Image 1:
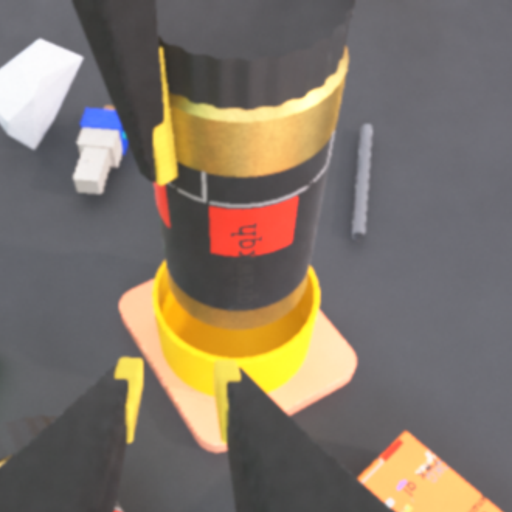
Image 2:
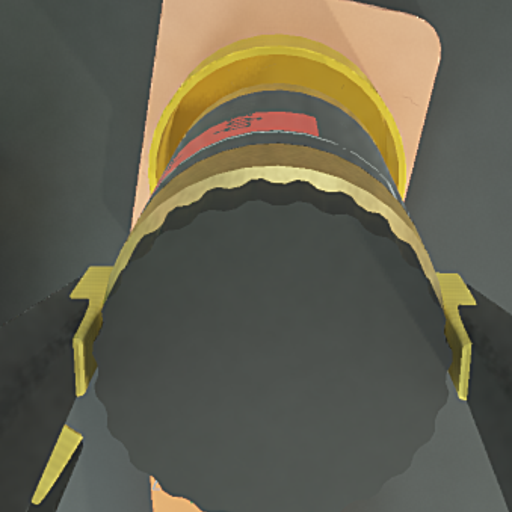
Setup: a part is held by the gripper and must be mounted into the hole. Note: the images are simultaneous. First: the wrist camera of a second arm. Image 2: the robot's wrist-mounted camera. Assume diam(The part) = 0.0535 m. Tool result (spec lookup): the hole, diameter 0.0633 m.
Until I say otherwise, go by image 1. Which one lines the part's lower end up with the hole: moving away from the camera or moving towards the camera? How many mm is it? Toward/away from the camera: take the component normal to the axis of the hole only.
0.2 mm away

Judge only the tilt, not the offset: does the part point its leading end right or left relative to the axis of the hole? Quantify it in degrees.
0.4 deg right

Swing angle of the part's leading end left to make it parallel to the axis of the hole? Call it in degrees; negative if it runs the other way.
0.4
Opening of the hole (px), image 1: x=235, y=290
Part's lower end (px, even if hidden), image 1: x=237, y=274
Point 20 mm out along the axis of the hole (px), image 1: x=236, y=258
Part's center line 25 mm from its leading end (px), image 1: x=238, y=229
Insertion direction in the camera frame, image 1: [0.01, 0.49, 0.87]
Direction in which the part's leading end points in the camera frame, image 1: [0.02, 0.49, 0.87]
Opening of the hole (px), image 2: x=278, y=178
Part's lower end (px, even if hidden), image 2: x=279, y=190
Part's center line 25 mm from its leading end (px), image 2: x=278, y=218
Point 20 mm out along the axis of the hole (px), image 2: x=277, y=199
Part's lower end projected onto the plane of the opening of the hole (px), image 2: x=279, y=180
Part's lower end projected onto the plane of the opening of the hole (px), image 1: x=236, y=291
